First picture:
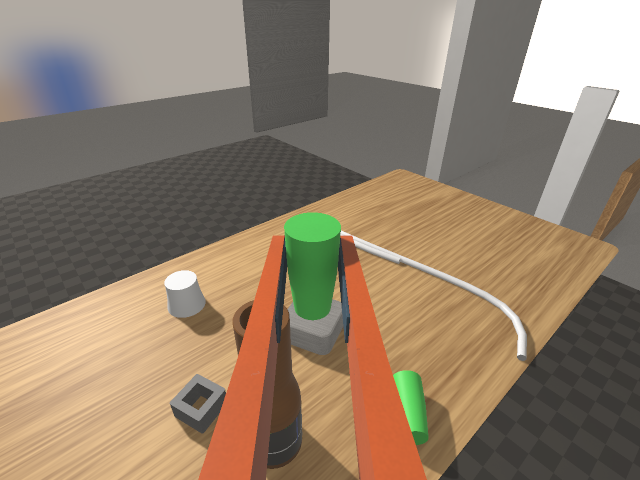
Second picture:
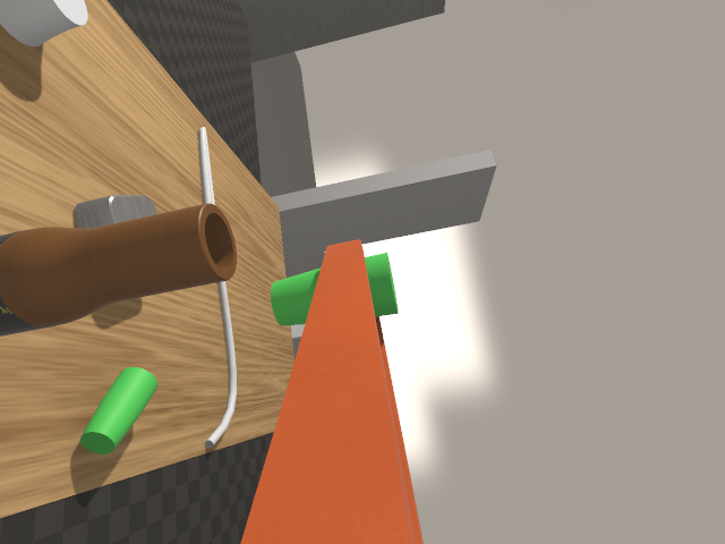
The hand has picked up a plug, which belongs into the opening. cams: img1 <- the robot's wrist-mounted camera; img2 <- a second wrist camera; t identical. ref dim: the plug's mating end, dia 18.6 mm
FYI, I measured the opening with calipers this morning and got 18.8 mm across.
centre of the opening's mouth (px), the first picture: [261, 317]
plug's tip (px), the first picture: [312, 306]
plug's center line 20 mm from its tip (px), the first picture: [312, 267]
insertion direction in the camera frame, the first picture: [0.00, 0.83, 0.55]
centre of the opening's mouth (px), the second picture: [220, 241]
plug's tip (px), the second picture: [278, 303]
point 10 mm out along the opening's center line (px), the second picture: [249, 235]
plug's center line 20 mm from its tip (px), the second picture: [337, 292]
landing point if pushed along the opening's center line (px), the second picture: [240, 310]
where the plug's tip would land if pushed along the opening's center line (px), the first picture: [312, 329]
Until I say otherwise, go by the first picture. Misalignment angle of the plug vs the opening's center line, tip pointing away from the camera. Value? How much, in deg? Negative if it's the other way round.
0
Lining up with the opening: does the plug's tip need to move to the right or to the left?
left
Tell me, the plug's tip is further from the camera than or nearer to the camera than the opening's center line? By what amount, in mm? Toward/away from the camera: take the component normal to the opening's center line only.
9.5 mm nearer
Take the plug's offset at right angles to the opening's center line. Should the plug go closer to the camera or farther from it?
Farther
